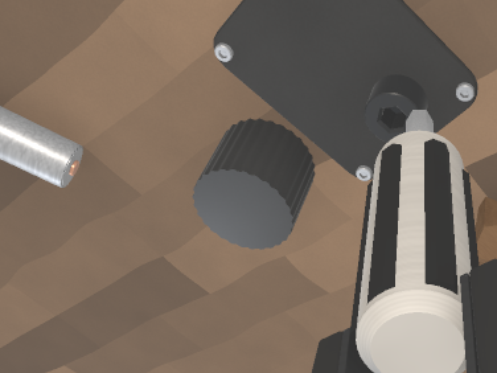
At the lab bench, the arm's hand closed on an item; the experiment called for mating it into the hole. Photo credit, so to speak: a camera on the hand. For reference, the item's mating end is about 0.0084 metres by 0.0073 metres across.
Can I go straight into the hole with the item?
No. Swing the item's back end 6 degrees left and 14 degrees away from the camera, pivoting on its tip. Twist it 15 degrees counterclockwise, as seen from its back end. Shift the item 8 mm left and 12 mm away from the camera. Then guide it straight in.
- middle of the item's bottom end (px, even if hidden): (419, 120)
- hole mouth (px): (392, 119)
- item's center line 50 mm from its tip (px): (419, 198)
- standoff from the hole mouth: 12 mm
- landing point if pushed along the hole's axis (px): (426, 99)
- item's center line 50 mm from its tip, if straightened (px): (386, 228)
